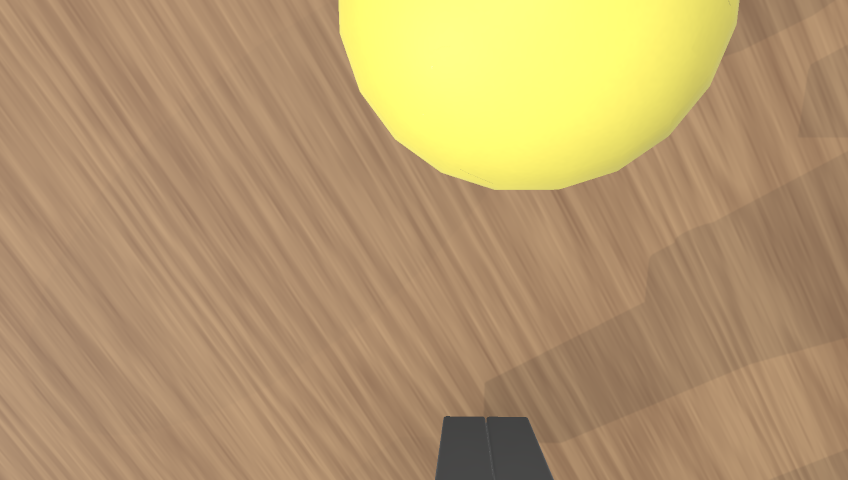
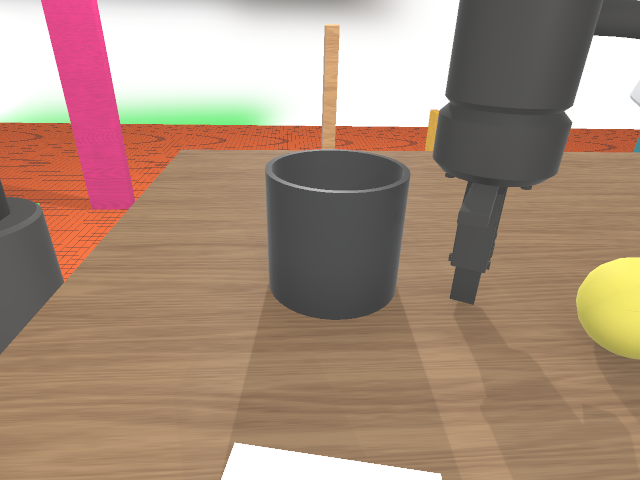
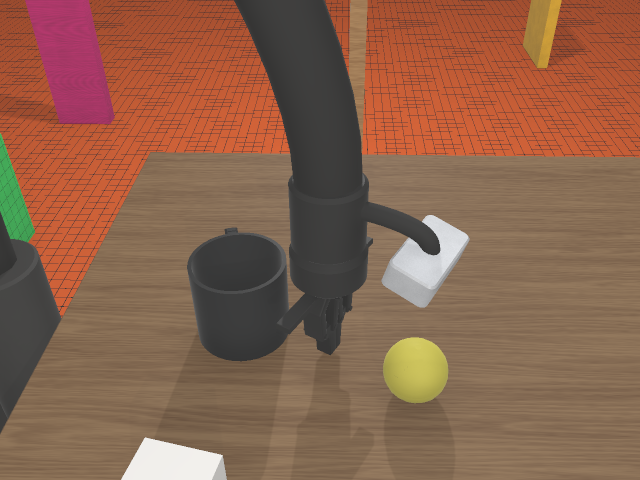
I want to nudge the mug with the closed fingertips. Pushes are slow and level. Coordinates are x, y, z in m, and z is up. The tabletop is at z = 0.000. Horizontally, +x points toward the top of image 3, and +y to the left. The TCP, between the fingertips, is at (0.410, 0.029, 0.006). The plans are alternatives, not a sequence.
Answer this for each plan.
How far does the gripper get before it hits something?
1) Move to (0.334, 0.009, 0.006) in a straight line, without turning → All the way
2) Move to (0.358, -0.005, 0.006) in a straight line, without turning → About 0.055 m
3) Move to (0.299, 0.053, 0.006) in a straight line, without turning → All the way
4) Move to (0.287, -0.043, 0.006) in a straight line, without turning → About 0.057 m
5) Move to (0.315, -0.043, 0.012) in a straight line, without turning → About 0.054 m
